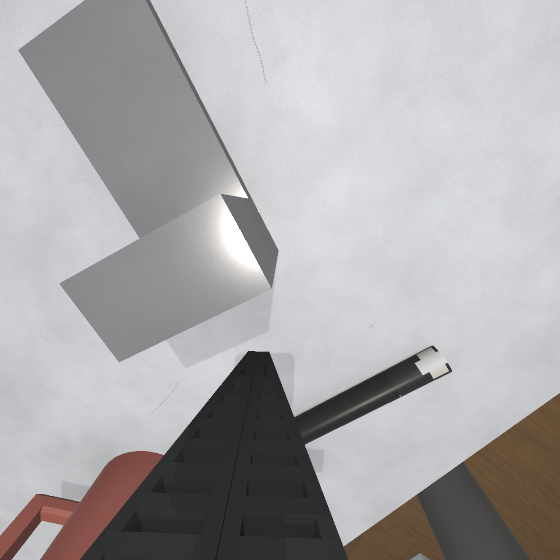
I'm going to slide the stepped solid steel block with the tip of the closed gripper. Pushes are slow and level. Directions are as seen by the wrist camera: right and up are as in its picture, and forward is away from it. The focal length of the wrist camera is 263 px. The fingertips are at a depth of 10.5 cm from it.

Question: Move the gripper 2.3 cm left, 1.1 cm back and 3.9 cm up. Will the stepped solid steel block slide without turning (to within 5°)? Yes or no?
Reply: Yes

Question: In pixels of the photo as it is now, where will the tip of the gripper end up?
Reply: (191, 269)

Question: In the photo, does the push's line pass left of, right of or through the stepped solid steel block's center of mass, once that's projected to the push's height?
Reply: Through it

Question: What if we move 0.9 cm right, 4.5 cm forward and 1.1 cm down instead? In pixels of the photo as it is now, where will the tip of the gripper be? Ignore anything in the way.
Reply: (280, 361)

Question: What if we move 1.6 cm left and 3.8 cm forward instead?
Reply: (235, 345)

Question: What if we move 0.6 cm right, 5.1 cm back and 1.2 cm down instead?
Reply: (268, 511)

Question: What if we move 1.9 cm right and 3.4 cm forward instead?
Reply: (299, 346)
